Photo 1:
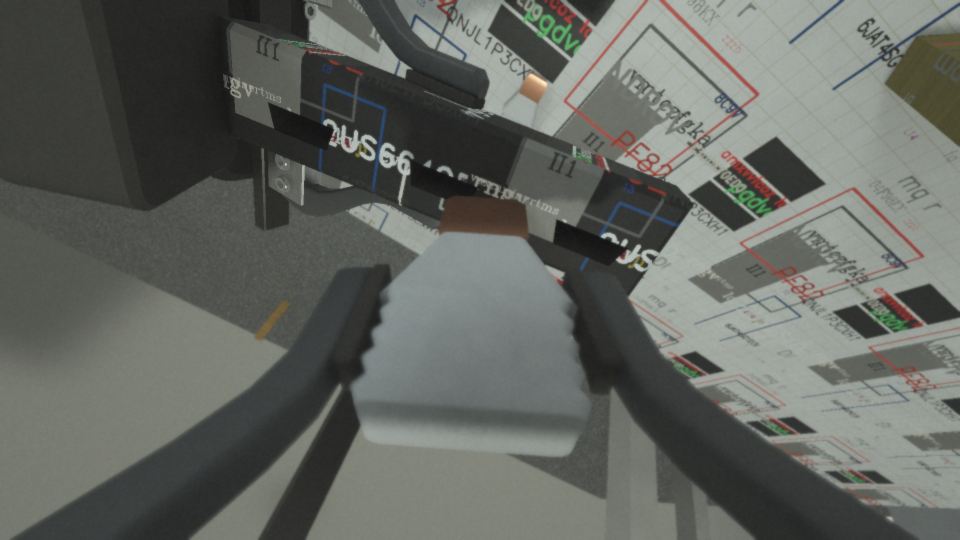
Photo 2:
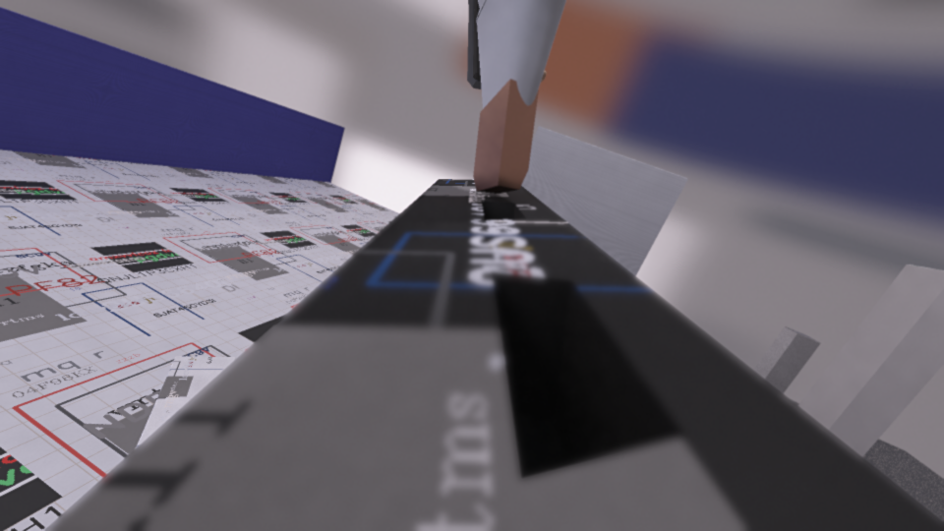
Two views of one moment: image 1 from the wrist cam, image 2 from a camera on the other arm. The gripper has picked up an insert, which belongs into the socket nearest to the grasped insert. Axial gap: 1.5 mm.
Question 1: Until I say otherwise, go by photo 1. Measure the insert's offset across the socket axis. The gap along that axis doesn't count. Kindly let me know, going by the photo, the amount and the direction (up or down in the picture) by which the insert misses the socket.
Down, 3.8 mm

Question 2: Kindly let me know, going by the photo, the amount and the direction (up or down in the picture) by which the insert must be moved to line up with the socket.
Up, 3.8 mm

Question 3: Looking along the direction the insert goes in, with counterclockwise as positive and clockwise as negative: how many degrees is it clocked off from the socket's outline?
14°

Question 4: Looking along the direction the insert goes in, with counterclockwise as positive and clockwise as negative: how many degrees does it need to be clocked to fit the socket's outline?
-14°

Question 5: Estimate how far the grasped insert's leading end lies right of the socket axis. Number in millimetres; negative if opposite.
+11.1

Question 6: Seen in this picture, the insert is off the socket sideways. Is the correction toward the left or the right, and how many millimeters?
Toward the left, 11.1 mm

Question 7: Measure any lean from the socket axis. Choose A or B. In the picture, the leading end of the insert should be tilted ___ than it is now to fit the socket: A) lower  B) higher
A

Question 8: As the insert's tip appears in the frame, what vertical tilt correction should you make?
Tip tilted down

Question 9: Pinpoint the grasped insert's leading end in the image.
(485,206)

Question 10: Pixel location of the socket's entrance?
(440,185)

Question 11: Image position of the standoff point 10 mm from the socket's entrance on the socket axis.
(424,197)

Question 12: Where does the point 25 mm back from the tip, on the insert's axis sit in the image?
(480,276)

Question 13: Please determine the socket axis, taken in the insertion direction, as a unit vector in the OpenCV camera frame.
[0.24, -0.47, 0.85]

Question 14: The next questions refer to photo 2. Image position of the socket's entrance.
(501,209)

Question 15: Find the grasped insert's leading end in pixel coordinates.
(497,190)

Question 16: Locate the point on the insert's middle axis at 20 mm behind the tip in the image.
(510,77)

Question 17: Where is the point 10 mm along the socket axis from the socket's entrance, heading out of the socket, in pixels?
(504,140)

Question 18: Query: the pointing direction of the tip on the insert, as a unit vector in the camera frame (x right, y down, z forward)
[-0.11, 0.99, 0.11]

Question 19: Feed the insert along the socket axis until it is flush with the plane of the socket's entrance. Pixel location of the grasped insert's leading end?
(496,198)

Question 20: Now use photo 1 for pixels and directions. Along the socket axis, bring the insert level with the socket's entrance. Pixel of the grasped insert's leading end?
(487,204)
